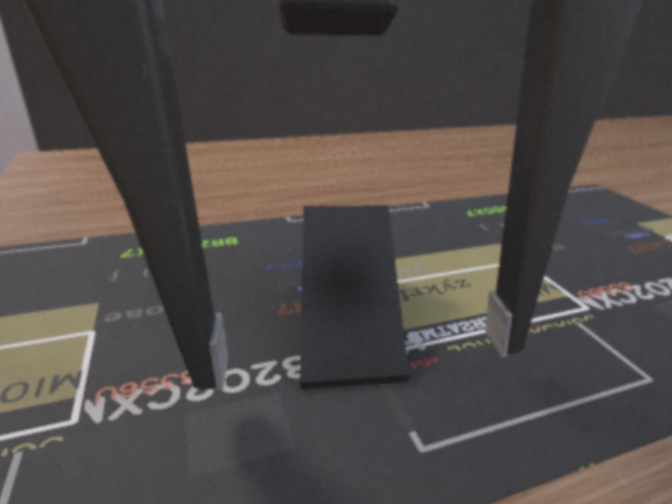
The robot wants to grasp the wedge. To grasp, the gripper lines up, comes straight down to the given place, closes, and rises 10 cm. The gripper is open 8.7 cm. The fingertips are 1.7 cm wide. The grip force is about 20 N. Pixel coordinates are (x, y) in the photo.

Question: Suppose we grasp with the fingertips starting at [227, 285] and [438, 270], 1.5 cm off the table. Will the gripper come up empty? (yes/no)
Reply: no
